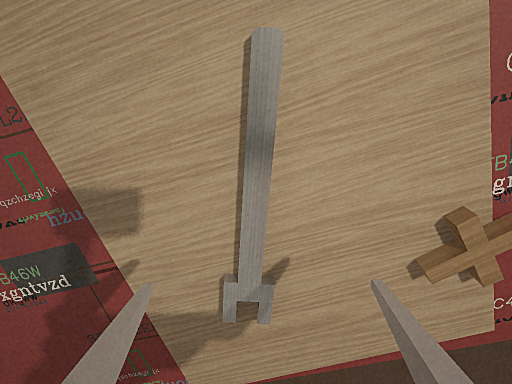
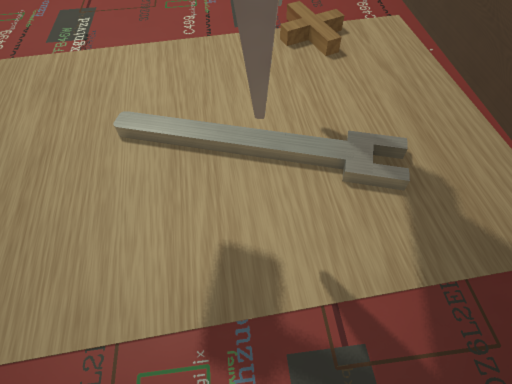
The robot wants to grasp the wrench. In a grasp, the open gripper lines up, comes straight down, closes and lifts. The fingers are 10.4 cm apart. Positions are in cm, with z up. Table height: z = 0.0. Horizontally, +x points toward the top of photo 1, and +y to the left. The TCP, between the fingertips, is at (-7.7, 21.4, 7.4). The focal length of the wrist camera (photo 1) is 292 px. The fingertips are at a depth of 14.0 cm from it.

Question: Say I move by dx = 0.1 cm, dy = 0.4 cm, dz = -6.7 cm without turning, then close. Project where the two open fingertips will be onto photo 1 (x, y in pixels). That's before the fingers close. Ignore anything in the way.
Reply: (180, 218) and (330, 215)

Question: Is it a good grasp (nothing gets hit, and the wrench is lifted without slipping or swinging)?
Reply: Yes.

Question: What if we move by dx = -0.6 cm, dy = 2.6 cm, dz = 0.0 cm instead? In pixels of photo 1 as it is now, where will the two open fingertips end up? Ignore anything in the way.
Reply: (103, 295) and (316, 291)
